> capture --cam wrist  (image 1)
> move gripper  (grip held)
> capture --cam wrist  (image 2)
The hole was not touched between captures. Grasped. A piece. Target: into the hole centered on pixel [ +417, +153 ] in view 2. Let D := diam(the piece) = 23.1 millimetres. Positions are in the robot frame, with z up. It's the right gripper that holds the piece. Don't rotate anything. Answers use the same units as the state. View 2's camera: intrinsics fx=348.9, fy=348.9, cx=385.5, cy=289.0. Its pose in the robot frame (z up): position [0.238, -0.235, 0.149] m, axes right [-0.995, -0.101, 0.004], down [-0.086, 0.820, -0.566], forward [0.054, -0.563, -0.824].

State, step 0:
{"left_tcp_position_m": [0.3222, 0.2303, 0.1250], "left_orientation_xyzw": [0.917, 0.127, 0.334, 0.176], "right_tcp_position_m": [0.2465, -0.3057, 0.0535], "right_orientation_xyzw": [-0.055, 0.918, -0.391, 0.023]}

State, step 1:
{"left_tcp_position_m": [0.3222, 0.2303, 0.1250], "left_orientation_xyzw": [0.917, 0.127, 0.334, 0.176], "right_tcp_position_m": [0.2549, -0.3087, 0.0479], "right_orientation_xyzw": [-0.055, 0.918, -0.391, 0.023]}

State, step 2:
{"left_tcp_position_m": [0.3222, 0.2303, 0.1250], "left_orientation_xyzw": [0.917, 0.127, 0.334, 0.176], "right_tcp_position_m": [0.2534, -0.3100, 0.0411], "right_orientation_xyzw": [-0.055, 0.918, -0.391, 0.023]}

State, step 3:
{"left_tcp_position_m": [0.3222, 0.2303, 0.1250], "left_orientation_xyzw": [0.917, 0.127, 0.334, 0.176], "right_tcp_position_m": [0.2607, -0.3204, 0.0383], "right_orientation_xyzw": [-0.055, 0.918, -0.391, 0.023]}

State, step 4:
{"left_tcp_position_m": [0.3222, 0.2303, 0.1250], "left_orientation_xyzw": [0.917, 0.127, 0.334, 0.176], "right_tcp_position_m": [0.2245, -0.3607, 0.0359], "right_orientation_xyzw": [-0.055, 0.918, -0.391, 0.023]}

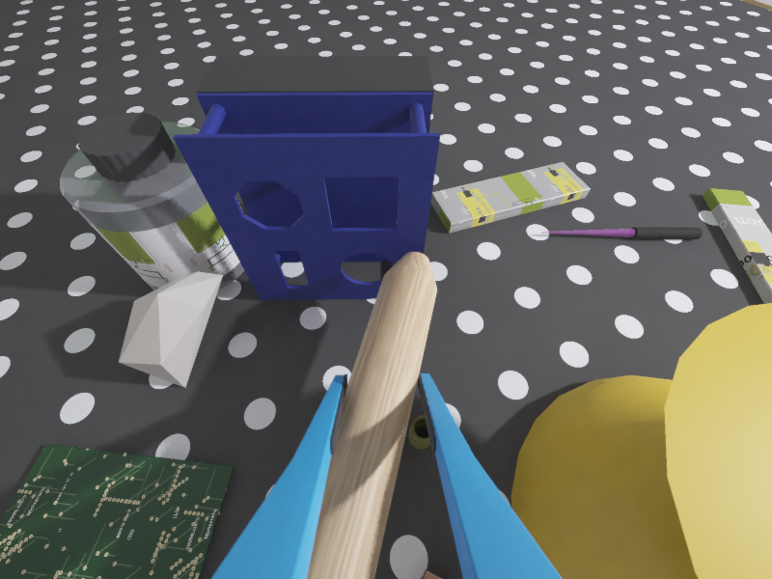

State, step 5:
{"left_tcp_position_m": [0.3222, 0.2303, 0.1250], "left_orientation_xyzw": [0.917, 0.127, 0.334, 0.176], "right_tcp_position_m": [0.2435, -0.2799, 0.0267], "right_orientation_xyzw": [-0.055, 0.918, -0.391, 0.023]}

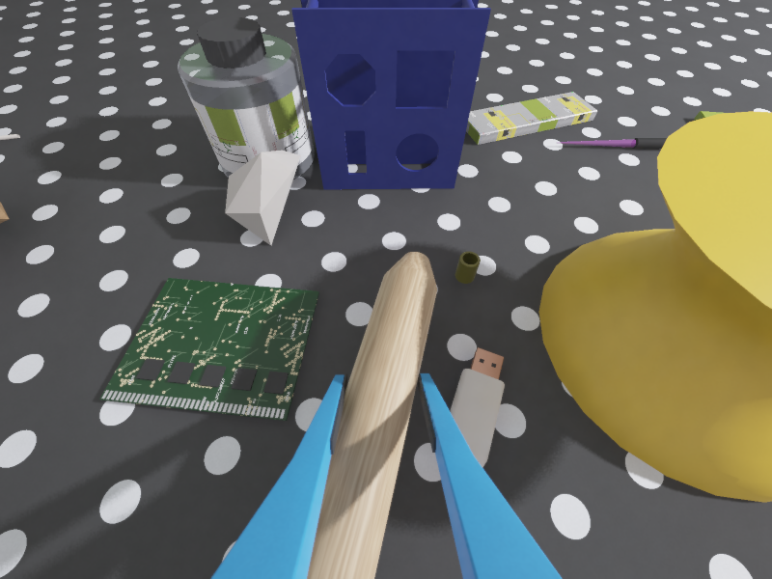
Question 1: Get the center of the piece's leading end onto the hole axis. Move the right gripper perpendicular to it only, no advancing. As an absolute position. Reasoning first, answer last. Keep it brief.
Now at [0.2435, -0.2799, 0.0267]
Move by [-0.0062, -0.0007, -0.0032]
x: 0.2435 - 0.0062 = 0.2373
y: -0.2799 - 0.0007 = -0.2806
z: 0.0267 - 0.0032 = 0.0235
=> [0.2373, -0.2806, 0.0235]
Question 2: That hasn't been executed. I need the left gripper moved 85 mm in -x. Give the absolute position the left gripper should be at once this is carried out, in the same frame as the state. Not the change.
[0.2372, 0.2303, 0.1250]
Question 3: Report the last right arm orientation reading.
[-0.055, 0.918, -0.391, 0.023]
